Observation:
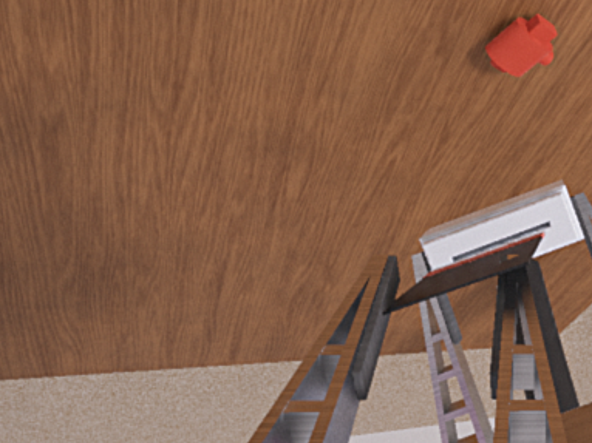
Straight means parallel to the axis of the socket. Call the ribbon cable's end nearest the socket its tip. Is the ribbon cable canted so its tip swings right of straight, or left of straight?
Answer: Right

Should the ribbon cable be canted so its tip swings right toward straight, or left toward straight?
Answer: Left

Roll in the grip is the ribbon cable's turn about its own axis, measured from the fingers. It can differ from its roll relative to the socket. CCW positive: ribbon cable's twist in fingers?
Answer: +20°

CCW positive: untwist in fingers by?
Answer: -20°

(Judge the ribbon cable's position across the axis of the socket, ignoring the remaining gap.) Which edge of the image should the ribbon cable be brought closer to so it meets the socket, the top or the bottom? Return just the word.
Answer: bottom

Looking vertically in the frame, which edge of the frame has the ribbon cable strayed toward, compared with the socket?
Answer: The top edge

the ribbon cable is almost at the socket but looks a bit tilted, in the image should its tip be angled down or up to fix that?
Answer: its tip should be angled up.

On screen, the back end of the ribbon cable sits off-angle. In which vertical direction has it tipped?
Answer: Up

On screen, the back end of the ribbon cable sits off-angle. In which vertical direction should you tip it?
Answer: Down

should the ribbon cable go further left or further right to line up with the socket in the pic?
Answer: further right
